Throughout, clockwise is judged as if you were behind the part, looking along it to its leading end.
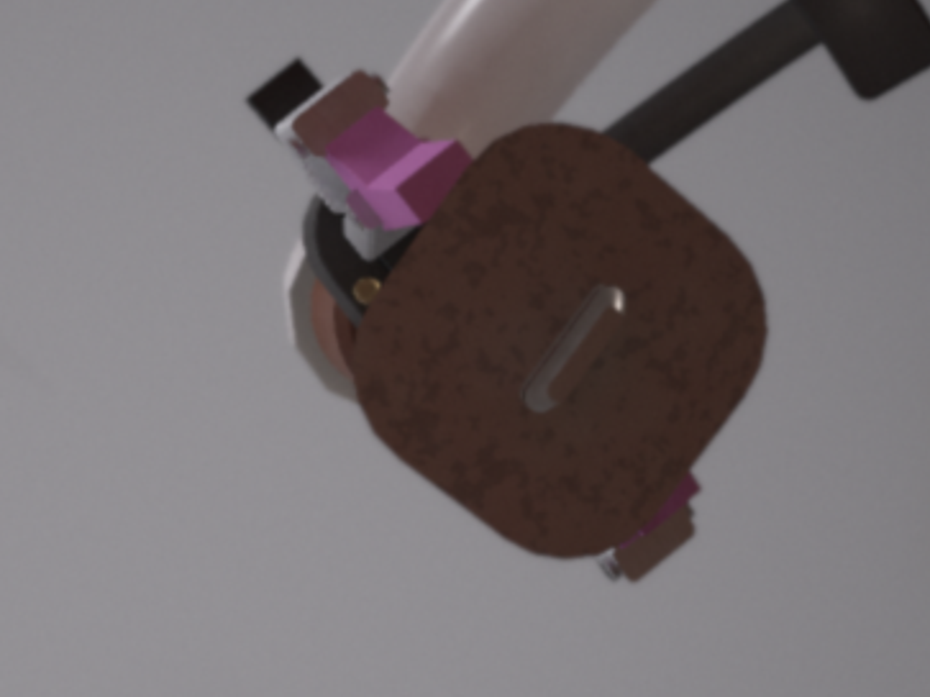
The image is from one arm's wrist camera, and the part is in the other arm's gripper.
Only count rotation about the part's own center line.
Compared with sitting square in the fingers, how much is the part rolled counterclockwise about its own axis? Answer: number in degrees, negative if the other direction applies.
-16

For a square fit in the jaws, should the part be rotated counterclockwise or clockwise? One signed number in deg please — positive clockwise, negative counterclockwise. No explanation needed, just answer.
-16
